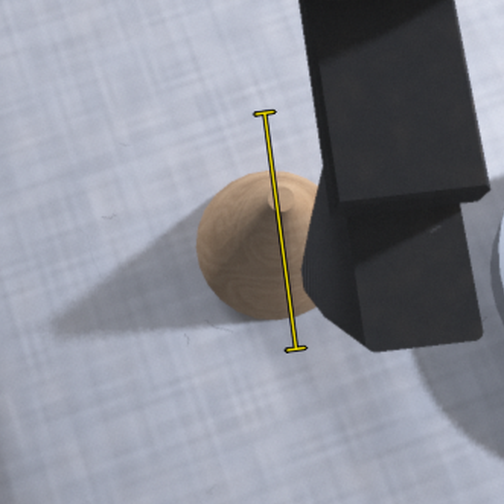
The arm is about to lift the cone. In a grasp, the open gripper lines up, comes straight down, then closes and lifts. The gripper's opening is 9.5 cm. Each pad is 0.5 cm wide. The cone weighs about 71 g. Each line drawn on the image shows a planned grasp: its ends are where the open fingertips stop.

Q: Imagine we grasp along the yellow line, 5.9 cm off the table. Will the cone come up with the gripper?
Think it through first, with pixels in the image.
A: Open fingertips: (264, 113) and (296, 348)
Way in: clear.
The fingers overlap it by 2.1 cm from their tips.
Width at the pads: 2.5 cm
Once gripped, the pads press on it about 20° from head-on.
Weight: about 71 g
Center of mass: (274, 232), 0.0 cm horizontally from the middle of where it's gripped
The pads can hold that.
Answer: Yes.
